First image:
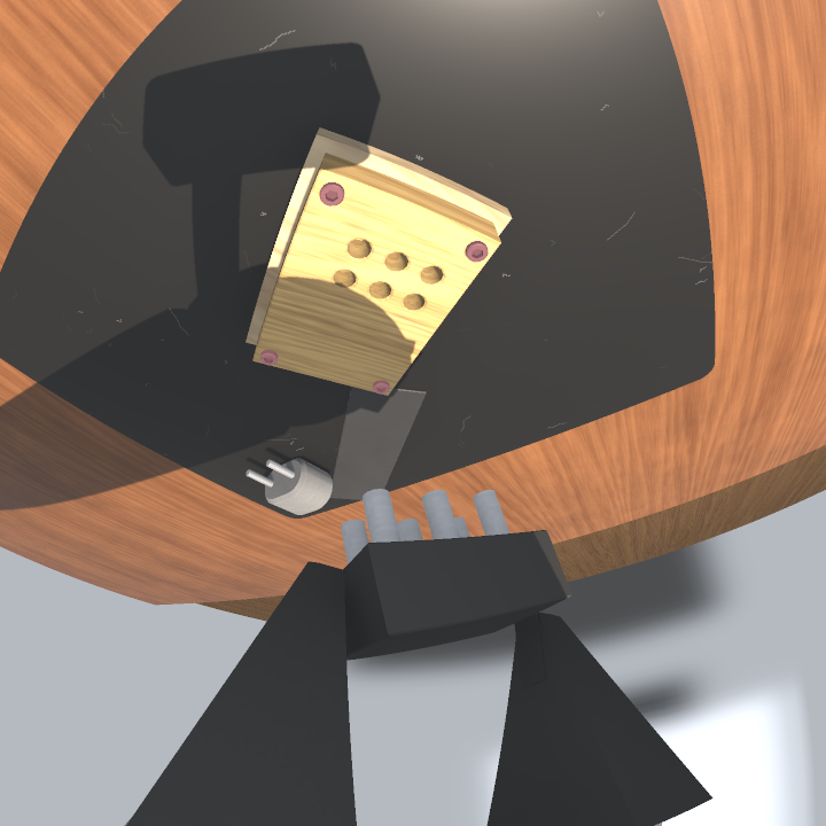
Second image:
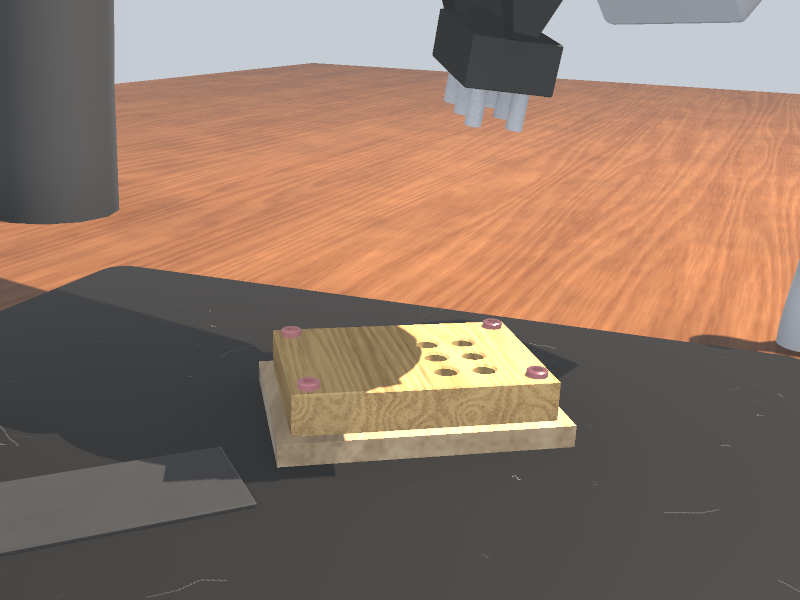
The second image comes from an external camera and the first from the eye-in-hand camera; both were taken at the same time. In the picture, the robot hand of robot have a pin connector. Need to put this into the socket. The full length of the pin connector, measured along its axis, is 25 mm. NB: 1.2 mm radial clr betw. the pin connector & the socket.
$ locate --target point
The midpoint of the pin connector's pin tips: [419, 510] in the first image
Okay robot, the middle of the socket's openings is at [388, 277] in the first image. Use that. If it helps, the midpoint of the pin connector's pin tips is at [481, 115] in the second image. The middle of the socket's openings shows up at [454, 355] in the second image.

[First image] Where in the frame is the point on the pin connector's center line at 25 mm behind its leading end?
[453, 632]
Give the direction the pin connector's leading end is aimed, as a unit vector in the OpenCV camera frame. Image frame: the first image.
[-0.24, -0.78, 0.58]
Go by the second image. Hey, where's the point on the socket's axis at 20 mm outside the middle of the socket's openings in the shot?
[457, 295]
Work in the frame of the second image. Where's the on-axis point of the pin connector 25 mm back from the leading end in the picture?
[498, 27]
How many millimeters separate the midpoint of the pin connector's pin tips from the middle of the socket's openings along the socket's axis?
75.5 mm
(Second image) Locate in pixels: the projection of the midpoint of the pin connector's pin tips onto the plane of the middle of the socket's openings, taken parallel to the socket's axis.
[466, 359]
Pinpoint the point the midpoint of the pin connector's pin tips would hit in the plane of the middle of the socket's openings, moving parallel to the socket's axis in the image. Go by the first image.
[403, 274]
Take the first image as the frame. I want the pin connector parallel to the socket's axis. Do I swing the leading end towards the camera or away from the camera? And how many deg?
towards, 0.6°
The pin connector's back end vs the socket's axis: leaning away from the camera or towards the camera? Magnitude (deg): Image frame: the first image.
towards, 0.6°
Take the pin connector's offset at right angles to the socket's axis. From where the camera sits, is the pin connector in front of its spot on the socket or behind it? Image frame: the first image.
in front
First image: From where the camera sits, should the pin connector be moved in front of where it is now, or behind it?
behind
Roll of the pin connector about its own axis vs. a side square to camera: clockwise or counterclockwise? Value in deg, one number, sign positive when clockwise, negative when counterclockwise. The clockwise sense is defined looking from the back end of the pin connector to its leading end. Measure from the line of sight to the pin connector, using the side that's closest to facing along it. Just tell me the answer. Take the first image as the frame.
33.6
